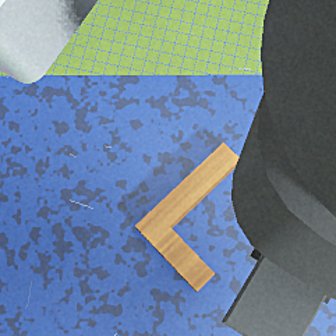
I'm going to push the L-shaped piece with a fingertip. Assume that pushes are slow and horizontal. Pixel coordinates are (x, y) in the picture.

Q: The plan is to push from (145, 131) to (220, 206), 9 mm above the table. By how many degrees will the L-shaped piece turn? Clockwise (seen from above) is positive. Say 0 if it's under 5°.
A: 35
